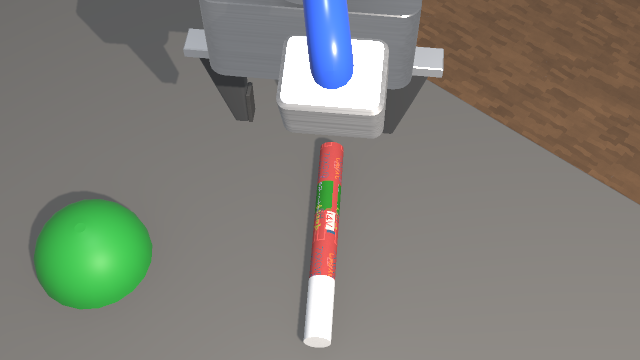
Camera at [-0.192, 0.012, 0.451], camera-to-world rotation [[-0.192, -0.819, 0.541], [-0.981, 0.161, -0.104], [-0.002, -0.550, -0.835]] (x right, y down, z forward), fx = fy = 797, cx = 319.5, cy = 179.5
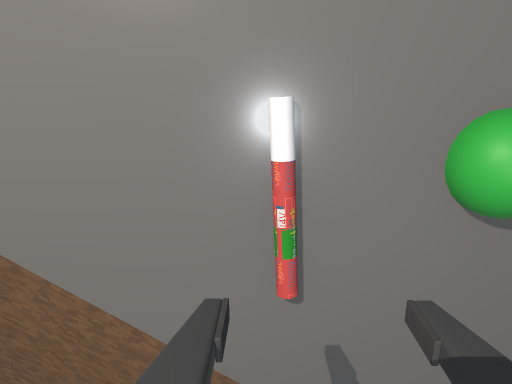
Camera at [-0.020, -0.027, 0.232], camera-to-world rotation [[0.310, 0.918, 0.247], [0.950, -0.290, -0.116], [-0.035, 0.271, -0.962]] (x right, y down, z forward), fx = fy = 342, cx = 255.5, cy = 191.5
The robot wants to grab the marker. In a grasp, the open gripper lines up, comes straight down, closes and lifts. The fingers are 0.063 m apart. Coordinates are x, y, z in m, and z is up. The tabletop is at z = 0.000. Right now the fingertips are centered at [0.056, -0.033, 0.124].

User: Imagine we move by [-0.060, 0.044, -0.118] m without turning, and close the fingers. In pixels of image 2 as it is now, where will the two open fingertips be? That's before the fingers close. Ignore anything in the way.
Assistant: [283, 101] and [383, 100]

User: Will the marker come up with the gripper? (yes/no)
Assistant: no

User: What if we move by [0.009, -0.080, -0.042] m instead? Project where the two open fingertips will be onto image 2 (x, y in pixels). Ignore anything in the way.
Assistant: [98, 313] and [220, 314]

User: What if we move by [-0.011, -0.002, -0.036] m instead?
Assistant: [225, 242] and [364, 243]

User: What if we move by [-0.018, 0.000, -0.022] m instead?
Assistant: [220, 238] and [374, 239]

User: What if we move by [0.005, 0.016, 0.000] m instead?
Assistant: [275, 308] and [452, 310]
